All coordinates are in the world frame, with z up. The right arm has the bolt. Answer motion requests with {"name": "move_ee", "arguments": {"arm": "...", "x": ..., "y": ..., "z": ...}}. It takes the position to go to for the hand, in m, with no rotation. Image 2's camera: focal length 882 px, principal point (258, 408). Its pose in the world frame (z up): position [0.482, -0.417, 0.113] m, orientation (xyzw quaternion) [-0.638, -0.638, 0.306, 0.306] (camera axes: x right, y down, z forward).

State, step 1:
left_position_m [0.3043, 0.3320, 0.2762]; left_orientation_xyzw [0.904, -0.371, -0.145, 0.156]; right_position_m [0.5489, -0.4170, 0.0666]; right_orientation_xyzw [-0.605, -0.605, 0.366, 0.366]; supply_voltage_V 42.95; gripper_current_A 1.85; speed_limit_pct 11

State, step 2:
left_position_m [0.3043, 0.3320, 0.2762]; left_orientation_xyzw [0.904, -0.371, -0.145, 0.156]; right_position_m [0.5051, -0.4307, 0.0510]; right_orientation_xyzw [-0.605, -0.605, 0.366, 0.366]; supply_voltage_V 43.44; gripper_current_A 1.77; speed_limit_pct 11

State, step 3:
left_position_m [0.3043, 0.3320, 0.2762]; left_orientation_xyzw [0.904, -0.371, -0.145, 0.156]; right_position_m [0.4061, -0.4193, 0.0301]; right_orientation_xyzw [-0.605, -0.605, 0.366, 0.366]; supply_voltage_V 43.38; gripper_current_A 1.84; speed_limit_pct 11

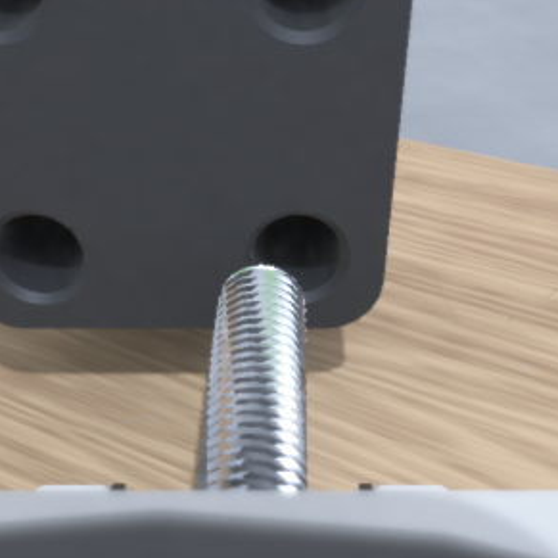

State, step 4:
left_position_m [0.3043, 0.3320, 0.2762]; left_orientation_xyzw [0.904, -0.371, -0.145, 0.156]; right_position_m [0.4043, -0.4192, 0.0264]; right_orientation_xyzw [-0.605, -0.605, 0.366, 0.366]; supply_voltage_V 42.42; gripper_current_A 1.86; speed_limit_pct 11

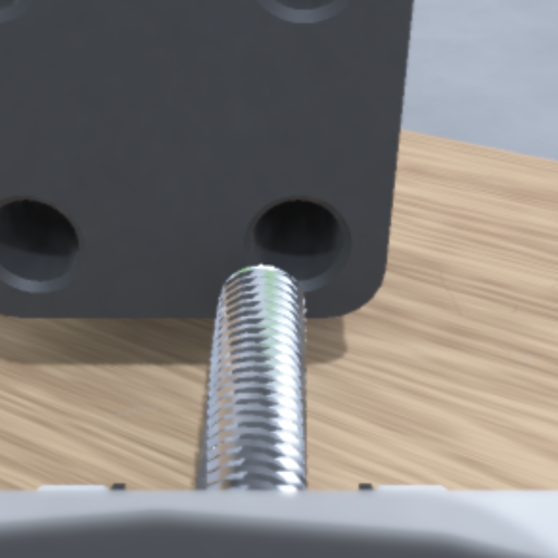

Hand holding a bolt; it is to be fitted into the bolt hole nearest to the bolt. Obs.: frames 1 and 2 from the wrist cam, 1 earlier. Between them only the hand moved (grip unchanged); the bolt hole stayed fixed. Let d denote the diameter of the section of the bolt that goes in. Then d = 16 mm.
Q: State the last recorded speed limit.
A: 11%

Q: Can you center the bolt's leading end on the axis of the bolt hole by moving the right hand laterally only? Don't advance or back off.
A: {"name": "move_ee", "arguments": {"arm": "right", "x": 0.4043, "y": -0.4127, "z": 0.0341}}

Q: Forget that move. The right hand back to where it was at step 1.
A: {"name": "move_ee", "arguments": {"arm": "right", "x": 0.5489, "y": -0.4170, "z": 0.0666}}
